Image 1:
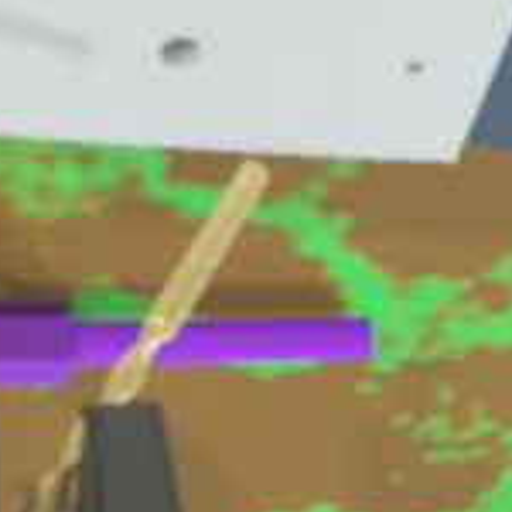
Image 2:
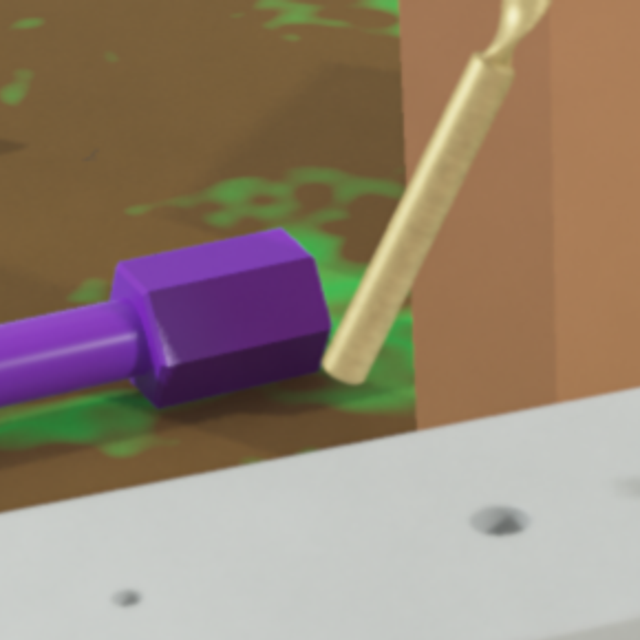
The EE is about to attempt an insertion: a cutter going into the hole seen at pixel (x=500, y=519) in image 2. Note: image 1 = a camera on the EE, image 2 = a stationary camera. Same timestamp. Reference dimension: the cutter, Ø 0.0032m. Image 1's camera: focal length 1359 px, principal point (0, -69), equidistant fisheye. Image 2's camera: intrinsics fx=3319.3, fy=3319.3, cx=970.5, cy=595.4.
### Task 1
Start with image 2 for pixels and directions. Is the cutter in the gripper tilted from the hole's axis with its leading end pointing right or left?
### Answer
left
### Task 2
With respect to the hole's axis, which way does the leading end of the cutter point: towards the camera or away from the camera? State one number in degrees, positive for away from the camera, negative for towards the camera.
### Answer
-9.6
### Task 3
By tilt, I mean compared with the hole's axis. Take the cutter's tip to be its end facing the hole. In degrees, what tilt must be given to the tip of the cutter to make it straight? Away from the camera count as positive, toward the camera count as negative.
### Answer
+9.6°
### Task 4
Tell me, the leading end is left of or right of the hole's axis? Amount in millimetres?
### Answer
left, 11.0 mm
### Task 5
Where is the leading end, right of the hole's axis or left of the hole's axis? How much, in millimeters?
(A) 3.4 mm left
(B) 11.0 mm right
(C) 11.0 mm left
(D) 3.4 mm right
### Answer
C
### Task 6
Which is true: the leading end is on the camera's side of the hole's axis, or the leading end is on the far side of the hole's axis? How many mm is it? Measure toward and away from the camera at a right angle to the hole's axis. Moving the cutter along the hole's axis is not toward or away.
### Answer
far side, 4.1 mm
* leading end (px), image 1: (255, 171)
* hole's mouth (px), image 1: (179, 53)
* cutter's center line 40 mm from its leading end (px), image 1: (89, 436)
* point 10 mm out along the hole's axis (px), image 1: (187, 117)
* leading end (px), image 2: (341, 374)
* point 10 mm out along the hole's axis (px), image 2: (497, 398)
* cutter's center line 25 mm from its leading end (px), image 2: (491, 69)
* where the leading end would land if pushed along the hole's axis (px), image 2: (348, 497)
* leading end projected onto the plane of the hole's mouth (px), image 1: (245, 105)
